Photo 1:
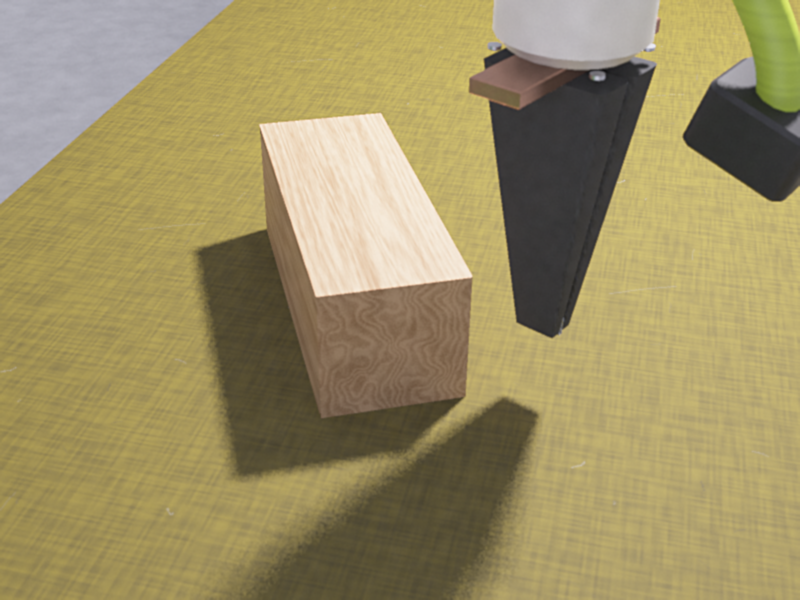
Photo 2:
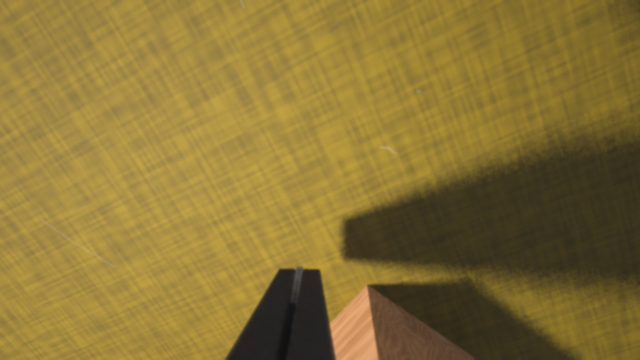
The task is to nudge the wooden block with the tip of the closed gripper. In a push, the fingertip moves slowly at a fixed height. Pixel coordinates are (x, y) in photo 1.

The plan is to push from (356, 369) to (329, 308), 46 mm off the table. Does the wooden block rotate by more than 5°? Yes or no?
No
